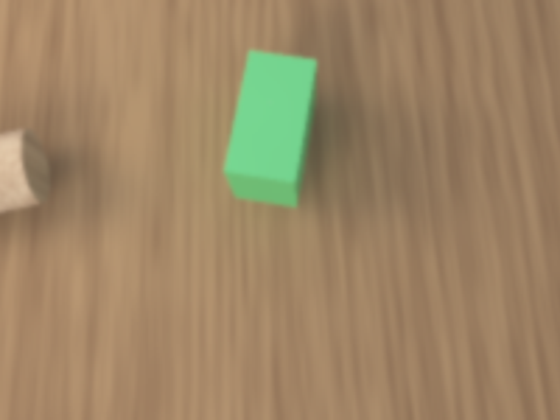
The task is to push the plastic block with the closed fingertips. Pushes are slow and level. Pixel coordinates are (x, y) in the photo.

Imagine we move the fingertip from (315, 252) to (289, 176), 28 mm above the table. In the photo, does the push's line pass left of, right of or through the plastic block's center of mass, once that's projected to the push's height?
Through it

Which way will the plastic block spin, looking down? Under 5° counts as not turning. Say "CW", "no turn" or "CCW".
no turn
